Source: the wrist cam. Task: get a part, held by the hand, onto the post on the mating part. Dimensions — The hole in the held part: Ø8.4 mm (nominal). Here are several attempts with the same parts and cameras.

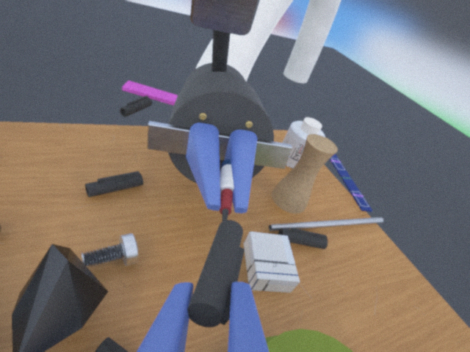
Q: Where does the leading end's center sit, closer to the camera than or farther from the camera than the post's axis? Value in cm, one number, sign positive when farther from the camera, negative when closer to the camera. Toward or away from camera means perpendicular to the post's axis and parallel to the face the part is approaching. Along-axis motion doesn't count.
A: 0.00
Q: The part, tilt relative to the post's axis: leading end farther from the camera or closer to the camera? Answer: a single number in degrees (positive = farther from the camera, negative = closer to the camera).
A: 5
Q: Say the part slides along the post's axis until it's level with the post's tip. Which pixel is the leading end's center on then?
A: (231, 225)
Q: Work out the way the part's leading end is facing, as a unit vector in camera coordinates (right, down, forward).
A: [0.17, -0.45, 0.88]
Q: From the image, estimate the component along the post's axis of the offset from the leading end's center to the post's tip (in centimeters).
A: 0.33 cm

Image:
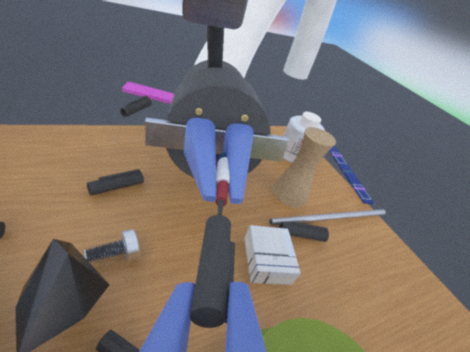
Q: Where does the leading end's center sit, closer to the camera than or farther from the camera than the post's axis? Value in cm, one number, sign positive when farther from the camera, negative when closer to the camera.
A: 0.00
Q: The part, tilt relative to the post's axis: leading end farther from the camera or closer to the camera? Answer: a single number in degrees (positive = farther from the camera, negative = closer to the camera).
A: 0
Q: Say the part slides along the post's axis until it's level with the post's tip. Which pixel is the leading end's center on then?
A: (219, 215)
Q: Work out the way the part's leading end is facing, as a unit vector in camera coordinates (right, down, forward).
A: [0.02, -0.54, 0.84]
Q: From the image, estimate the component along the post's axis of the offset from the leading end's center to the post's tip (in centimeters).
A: 0.69 cm

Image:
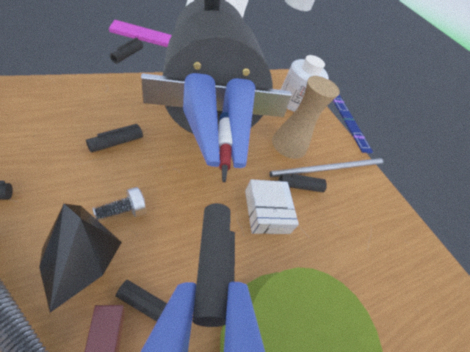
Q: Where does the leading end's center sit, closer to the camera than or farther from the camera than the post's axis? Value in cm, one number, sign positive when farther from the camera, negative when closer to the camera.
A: -0.11
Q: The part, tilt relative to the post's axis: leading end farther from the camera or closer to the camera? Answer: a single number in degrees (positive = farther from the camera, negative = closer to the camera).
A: -3
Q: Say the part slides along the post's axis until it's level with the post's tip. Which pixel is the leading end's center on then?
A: (219, 179)
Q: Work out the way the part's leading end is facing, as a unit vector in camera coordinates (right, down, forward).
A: [0.01, -0.74, 0.67]
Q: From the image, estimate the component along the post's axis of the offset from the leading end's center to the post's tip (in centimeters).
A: 2.10 cm

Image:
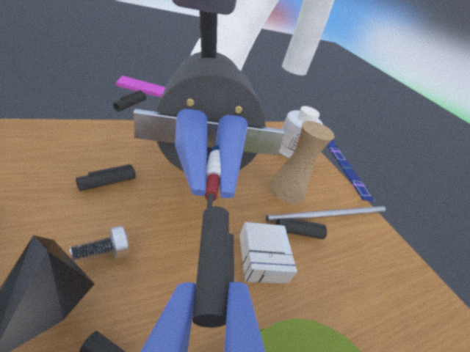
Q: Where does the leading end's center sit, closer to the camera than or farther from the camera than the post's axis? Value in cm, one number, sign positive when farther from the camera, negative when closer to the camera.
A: 0.06
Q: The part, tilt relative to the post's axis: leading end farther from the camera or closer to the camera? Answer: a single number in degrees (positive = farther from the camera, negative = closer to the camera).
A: -10
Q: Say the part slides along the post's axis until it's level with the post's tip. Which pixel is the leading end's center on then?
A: (216, 211)
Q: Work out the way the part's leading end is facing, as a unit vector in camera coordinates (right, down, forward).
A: [-0.01, -0.69, 0.73]
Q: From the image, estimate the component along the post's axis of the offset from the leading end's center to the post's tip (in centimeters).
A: 0.19 cm

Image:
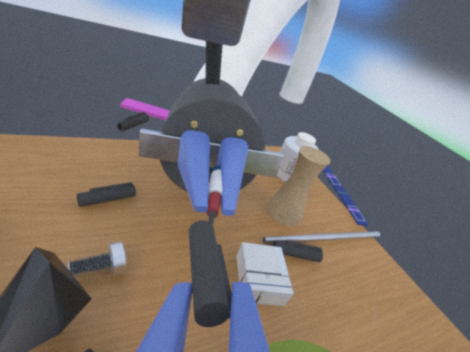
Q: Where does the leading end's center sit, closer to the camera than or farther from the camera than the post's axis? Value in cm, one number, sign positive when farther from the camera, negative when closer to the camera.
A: 0.27
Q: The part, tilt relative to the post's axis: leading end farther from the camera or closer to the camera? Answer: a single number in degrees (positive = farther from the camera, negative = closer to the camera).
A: 3
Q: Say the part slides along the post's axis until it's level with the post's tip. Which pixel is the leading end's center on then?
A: (201, 228)
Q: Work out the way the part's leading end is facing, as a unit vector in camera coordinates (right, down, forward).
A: [-0.19, -0.45, 0.87]
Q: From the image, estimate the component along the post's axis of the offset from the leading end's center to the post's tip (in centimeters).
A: 0.14 cm

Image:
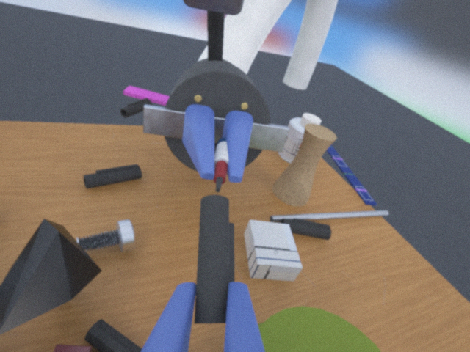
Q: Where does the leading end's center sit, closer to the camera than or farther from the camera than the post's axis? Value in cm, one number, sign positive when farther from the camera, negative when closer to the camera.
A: -0.35
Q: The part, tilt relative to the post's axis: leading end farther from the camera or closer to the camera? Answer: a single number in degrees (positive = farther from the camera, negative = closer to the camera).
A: -34
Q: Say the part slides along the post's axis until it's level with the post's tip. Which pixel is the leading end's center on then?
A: (217, 184)
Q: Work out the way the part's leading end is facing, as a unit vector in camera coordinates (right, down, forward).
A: [-0.01, -0.89, 0.45]
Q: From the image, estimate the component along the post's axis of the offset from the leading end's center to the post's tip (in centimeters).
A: 1.41 cm

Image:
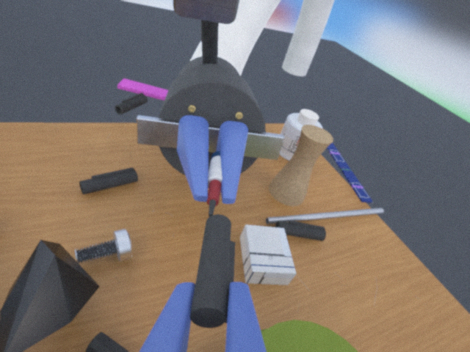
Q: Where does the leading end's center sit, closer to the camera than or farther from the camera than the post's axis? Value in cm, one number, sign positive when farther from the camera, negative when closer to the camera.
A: 0.14
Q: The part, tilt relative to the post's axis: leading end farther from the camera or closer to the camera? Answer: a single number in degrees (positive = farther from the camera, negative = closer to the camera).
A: 0
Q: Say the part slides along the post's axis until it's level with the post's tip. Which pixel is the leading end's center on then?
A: (219, 218)
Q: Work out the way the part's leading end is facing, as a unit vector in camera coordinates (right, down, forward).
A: [0.02, -0.55, 0.84]
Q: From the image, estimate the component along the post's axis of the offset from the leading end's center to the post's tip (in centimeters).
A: 0.35 cm

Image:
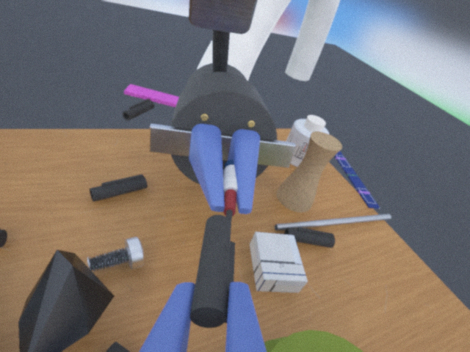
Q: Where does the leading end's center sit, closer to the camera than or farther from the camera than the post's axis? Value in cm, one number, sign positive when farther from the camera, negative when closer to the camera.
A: -0.17
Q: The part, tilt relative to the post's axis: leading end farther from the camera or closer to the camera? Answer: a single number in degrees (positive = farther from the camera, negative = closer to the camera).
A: 0
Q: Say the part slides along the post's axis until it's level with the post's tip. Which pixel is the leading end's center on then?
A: (218, 222)
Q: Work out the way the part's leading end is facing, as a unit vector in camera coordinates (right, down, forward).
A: [0.02, -0.54, 0.84]
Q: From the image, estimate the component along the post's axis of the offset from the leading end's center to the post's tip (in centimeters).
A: 0.09 cm
